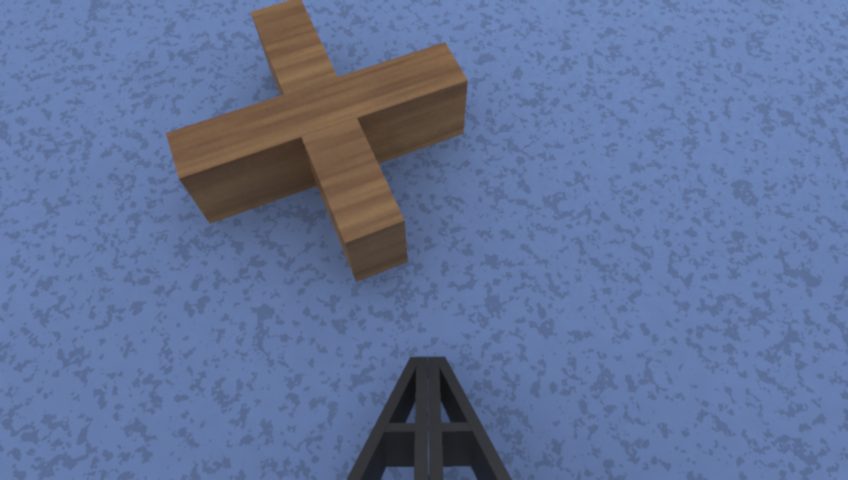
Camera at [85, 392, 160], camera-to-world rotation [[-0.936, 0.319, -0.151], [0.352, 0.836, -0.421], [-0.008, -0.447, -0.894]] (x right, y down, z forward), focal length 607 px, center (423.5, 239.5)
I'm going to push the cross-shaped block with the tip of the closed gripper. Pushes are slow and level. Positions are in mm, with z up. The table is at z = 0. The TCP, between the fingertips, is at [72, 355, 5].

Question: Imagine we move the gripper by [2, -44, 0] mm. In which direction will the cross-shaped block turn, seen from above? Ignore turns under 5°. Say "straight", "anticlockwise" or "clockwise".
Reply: straight
